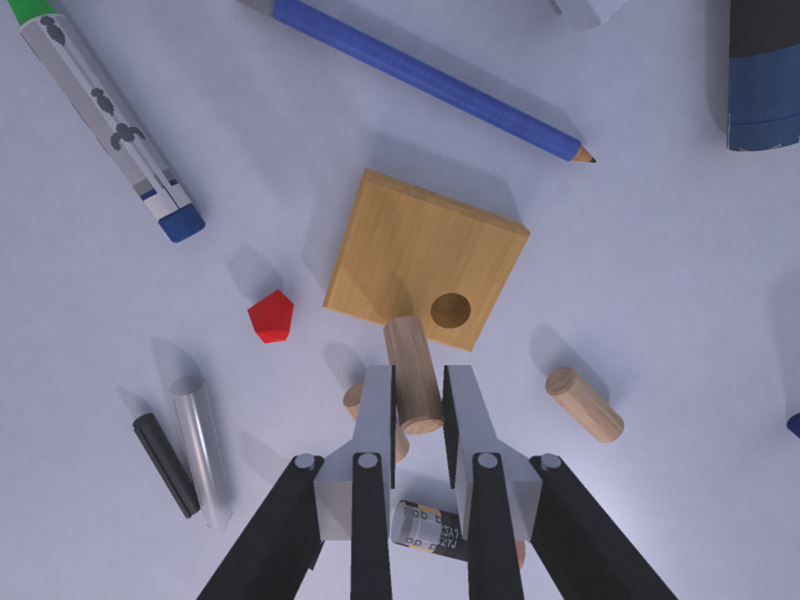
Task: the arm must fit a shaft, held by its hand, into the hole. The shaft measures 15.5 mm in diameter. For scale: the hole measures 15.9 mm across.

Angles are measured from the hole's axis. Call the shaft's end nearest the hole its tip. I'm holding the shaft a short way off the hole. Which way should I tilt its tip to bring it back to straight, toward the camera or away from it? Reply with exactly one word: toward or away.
away
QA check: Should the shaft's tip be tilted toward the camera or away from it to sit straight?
The tip should be tilted 29° away from the camera.
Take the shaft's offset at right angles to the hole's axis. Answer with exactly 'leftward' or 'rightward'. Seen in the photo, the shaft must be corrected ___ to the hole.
rightward
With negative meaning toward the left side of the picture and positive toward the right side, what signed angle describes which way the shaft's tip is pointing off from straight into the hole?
-6°
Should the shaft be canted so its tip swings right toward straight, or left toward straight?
Right
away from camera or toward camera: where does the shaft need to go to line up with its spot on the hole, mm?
toward camera, 1 mm
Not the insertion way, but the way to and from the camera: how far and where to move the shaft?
1 mm closer to the camera
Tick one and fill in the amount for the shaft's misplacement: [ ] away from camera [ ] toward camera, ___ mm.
Away from camera, 1 mm
